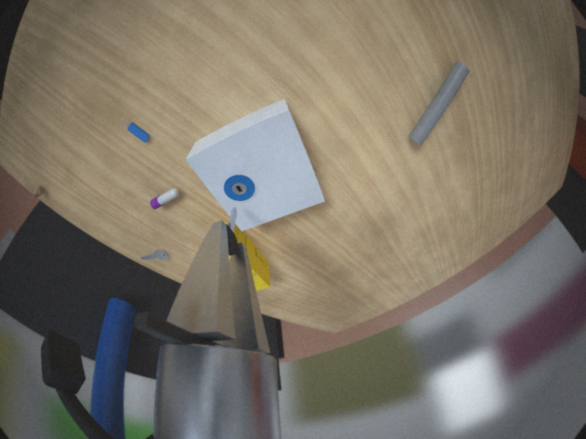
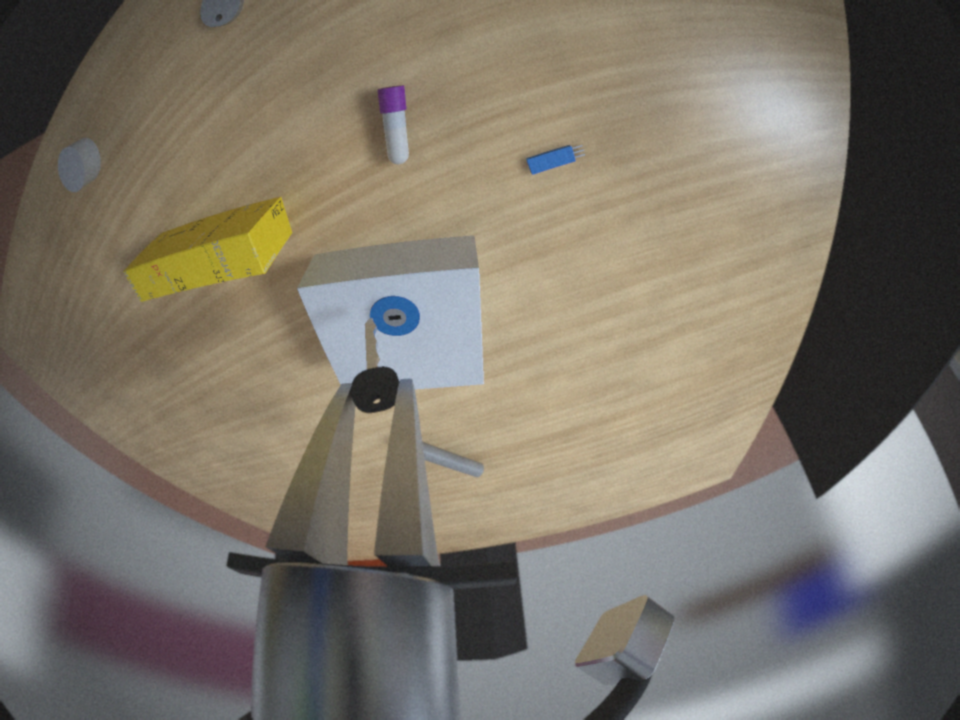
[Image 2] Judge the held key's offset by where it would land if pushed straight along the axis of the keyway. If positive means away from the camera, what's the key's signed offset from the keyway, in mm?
-5.3 mm
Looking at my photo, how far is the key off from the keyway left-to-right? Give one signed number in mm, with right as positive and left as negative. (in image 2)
-11.6 mm
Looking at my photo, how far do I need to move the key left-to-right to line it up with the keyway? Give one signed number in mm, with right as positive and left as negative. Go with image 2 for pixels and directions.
+11.6 mm
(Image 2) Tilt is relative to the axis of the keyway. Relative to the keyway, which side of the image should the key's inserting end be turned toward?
Right
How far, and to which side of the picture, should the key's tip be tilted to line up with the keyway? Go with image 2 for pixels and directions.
10° to the right
